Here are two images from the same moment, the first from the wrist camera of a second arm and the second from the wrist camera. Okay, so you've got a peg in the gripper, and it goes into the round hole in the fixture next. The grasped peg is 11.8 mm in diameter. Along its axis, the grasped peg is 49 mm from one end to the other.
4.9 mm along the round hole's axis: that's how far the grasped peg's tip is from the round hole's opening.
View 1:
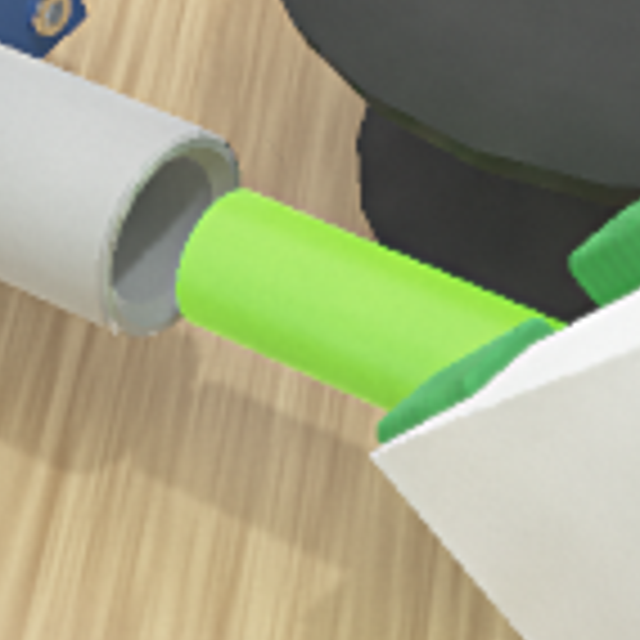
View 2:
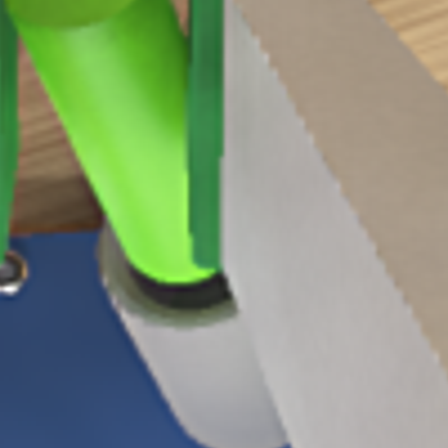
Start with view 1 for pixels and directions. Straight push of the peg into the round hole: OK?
Yes. It's lined up and straight, so push it straight in.

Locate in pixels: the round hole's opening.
[175, 236]

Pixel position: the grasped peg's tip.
[223, 257]

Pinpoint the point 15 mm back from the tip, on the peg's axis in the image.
[376, 324]

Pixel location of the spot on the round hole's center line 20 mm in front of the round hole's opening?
[377, 325]

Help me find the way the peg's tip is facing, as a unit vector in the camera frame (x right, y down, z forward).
[-0.87, -0.36, 0.33]

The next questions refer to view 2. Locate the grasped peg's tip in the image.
[182, 224]

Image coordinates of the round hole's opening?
[190, 243]

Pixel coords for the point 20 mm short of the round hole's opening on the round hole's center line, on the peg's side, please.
[154, 157]

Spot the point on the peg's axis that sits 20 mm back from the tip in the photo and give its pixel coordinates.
[144, 133]

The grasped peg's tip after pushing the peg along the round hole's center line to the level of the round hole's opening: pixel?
[190, 243]

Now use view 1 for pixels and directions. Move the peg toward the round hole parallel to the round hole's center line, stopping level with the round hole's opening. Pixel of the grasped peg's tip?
[175, 237]
